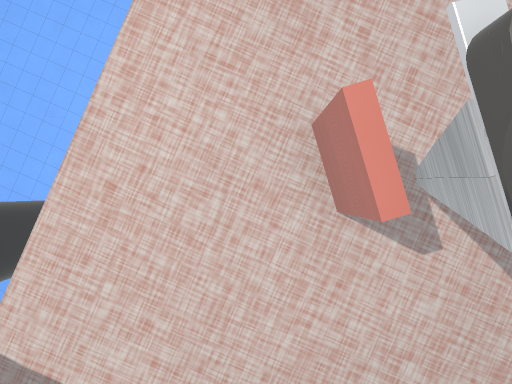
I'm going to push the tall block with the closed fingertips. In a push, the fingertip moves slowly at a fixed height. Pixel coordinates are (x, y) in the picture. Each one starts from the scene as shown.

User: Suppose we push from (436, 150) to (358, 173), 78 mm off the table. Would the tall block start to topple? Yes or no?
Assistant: Yes

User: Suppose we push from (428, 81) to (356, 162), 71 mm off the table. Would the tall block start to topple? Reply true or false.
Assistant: true
